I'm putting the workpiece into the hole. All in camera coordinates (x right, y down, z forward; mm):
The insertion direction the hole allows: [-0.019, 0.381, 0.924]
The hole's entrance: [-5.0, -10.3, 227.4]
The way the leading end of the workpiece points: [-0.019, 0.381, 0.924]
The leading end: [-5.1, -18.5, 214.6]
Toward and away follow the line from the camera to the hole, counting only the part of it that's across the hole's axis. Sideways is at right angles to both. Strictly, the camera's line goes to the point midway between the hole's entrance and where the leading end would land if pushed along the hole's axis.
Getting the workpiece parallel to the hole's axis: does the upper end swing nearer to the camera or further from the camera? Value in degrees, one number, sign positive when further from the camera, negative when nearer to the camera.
0
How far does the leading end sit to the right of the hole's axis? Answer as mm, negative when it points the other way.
0
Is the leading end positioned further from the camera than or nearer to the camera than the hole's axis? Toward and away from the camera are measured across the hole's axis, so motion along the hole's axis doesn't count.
Further
